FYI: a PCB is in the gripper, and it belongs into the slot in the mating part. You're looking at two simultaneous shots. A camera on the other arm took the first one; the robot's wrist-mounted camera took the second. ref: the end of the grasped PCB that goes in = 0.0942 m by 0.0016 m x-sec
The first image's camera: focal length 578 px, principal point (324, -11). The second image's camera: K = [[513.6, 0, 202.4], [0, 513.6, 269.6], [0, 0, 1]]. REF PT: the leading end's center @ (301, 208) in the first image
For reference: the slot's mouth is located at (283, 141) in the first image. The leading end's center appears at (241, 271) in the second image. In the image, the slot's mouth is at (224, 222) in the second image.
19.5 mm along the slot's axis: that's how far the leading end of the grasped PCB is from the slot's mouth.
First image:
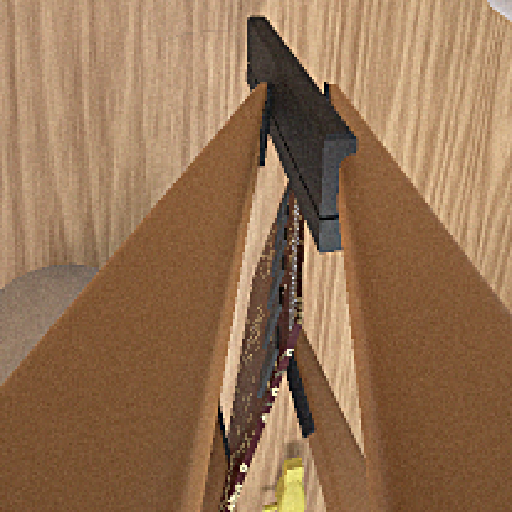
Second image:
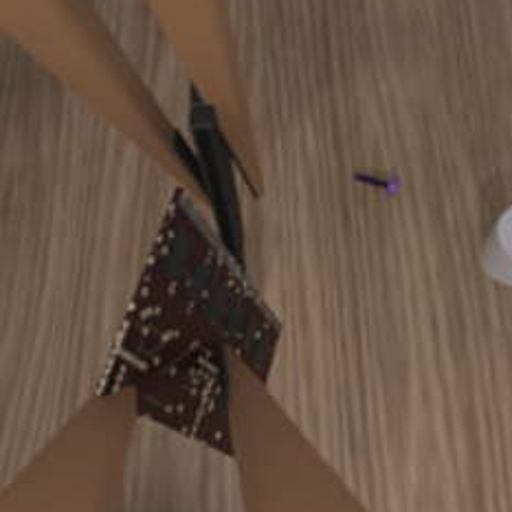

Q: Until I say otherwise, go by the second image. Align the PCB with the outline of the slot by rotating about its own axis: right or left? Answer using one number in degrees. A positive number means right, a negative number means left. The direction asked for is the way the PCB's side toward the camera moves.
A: +15
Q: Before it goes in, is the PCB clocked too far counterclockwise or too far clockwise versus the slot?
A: counterclockwise
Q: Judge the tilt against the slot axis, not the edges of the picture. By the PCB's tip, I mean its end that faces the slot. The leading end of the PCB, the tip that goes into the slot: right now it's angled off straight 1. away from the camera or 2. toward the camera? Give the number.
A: 2
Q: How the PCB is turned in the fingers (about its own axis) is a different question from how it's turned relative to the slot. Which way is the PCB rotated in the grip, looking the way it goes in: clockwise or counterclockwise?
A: counterclockwise
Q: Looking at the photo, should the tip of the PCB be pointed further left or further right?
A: It should be pointed further left.
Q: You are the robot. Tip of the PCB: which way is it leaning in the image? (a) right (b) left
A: a
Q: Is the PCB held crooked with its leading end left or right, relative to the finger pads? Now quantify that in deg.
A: Right, 17°
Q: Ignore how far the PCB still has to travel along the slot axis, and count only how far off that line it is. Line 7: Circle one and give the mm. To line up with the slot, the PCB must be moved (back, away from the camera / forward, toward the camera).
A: Back, away from the camera, 2.0 mm
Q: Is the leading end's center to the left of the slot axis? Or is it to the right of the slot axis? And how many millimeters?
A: Right, 5.3 mm
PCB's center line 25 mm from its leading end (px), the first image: (272, 288)
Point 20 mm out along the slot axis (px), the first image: (281, 209)
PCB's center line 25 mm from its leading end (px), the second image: (218, 343)
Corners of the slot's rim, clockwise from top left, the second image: (197, 133), (209, 132), (241, 277), (234, 277)
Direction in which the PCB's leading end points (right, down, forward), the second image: [0.31, -0.88, 0.35]
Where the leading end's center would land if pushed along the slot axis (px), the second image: (240, 219)
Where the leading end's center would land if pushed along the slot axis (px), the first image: (304, 142)
